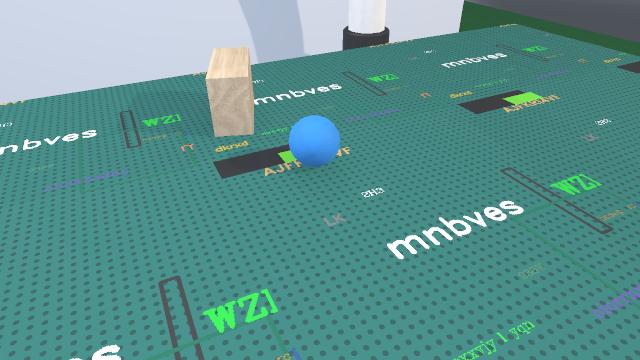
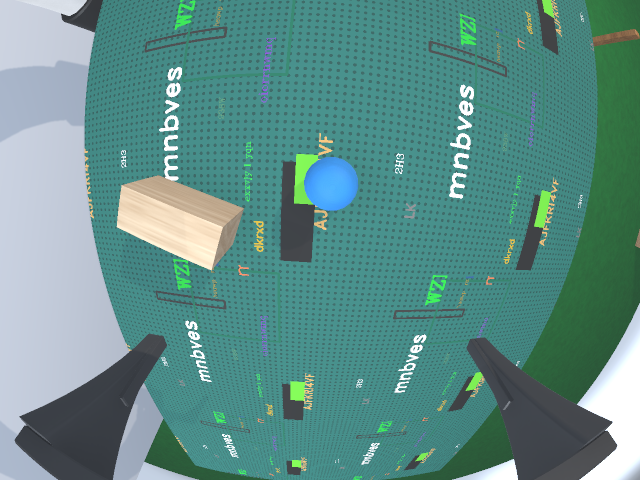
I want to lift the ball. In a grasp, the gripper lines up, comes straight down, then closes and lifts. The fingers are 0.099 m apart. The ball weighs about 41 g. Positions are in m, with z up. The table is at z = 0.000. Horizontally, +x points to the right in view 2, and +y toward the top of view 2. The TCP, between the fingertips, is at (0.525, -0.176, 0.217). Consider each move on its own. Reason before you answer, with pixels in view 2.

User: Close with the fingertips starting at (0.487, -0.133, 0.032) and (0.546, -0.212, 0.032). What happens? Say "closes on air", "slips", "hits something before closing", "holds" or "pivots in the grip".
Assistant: Open fingertips: (275, 163) and (339, 244)
Their height above the table: 0.032 m
Way in: clear.
Between the pads: nothing. They close 0.002 m to the side of it.
Answer: closes on air

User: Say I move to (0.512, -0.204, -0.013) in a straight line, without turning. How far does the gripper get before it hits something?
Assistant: Path of the gripper's tip: (316, 353) to (306, 223)
Height above the table: 0.217 m to -0.013 m
After 0.219 m, a finger hits the table at (353, 224).
Answer: About 0.219 m

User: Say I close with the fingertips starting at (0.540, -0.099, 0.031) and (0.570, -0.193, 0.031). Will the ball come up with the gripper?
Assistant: Open fingertips: (334, 125) and (364, 225)
Their height above the table: 0.031 m
Way in: clear.
The fingers overlap it by 0.013 m from their tips.
They meet a corner or a slope.
That's too steep for friction to hold.
Answer: No

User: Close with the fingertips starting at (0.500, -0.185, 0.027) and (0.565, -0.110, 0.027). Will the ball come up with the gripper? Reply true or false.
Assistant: Open fingertips: (291, 216) and (361, 138)
Their height above the table: 0.027 m
Way in: clear.
The fingers overlap it by 0.023 m from their tips.
Width at the pads: 0.048 m
Once gripped, the pads press on it about 15° from head-on.
Weight: about 41 g
Center of mass: (331, 183), 0.008 m horizontally from the middle of where it's gripped
The pads can hold that.
Answer: true

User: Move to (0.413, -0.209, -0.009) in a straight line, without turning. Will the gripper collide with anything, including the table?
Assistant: Path of the gripper's tip: (316, 353) to (221, 229)
Height above the table: 0.217 m to -0.009 m
After 0.167 m, a finger hits the block at (181, 245).
Answer: Yes
